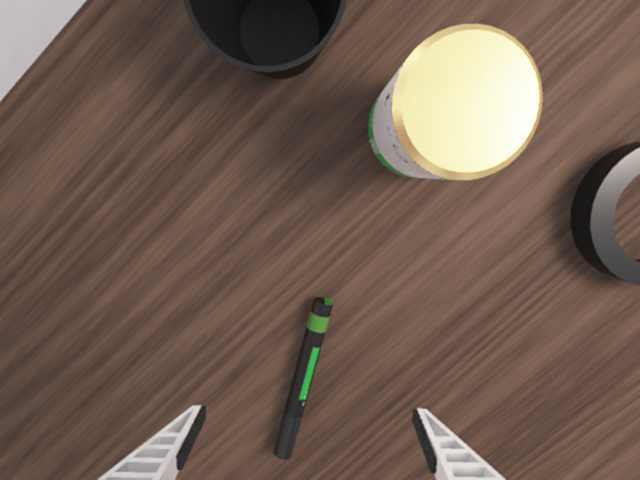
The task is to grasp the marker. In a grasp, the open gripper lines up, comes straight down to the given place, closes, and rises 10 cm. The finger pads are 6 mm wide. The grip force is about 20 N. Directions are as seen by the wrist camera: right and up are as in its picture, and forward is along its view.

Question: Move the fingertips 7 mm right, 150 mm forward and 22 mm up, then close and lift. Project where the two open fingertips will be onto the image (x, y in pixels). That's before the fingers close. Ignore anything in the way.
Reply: [268, 303] and [377, 305]

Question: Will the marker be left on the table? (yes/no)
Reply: no

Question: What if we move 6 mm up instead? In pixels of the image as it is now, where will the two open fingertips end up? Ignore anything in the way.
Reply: [206, 397] and [412, 400]

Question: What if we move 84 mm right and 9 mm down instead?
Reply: [403, 433] and [609, 436]

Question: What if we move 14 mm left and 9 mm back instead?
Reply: [164, 421] and [381, 424]
